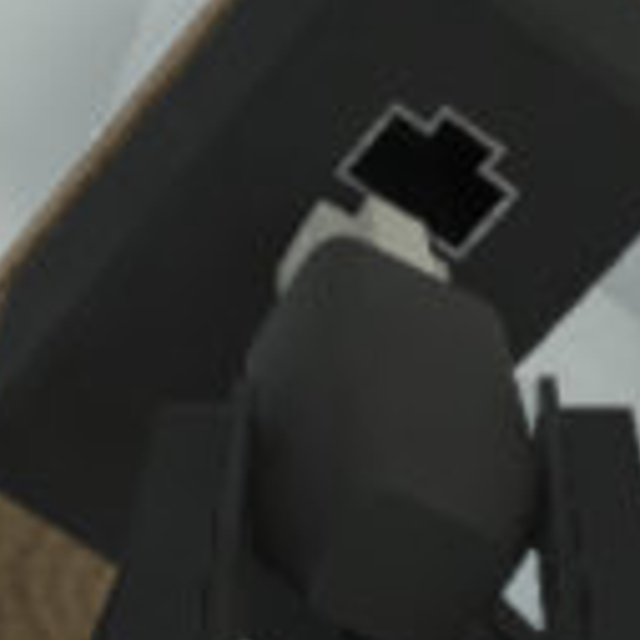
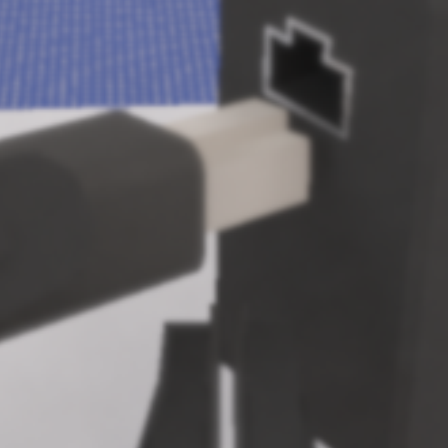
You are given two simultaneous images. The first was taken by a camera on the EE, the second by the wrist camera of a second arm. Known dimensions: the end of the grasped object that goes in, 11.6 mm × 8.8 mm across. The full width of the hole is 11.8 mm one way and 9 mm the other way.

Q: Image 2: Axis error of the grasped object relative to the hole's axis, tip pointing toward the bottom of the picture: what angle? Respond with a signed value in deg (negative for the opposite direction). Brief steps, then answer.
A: Tip at [272, 153]
20 mm back along its center line: [117, 200]
If it were straight, that would be at [117, 217]
The difference has a component of 15.9 px toward the top of the picture
At about 10.3 px/mm, that's 15.9 / 10.3 = 1.5 mm
Its back end leans asin(1.5 / 20) = 4° that way, so its tip points toward the bottom of the picture
Final answer: +4
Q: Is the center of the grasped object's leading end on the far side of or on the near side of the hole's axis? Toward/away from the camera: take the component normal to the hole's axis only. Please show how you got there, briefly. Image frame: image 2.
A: Image 2: tip at [272, 153], hole at [306, 81]
Image 1: tip at [361, 264], hole at [427, 182]
Let g be the gap along the axis, d the offset away from image 2's camera, and s the offset downward in image 2
s ≈ 5.7 mm
In image 2 it looks 6.0 mm out along the axis: 0.79 g + 0.61 d - 0.02 s = 6.0
In image 1 it looks -5.8 mm across the axis (right is positive): -0.99 d - 0.1 s = -5.8
Solving: g = 3.7 mm, d = 5.3 mm
Final answer: far side
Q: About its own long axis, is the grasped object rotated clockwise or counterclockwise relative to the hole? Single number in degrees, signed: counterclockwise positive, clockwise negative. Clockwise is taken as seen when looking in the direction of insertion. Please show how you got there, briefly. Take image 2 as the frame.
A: Across its tip, its midline runs from [271, 192] to [272, 114]
Matched to the hole, that would run from [267, 190] to [276, 116]
So it's rolled about 8° counterclockwise
Final answer: +8
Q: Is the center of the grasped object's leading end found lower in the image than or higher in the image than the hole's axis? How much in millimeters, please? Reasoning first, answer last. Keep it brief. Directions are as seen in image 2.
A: Tip at [272, 153], hole at [306, 81]
Gap along the axis ≈ 3.7 mm
Pushed straight in, it lands at [298, 143]
Its miss has a component of 54.0 px toward the bottom of the picture
Scale that way ≈ 9.49 px/mm
Offset = 54.0 / 9.49 = 5.7 mm
Final answer: lower, 5.7 mm
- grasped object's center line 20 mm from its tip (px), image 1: [378, 373]
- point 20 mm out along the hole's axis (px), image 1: [436, 299]
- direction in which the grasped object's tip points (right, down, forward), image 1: [-0.07, -0.34, 0.94]
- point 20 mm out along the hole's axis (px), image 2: [152, 140]
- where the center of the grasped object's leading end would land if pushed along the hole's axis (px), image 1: [361, 243]
